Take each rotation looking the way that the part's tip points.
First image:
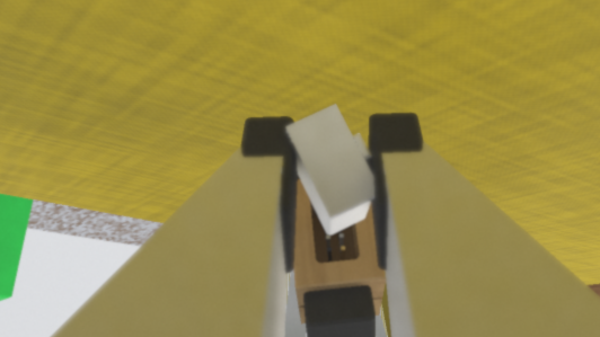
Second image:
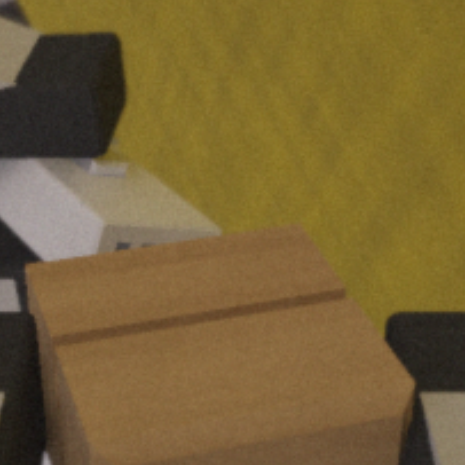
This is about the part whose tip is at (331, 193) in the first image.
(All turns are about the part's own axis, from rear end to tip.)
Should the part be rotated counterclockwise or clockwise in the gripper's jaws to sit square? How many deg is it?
Clockwise, 24.4 degrees
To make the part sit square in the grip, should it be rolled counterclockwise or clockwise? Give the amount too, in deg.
Clockwise, 24.4 degrees
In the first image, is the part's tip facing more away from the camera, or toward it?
Away
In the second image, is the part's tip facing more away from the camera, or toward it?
Toward
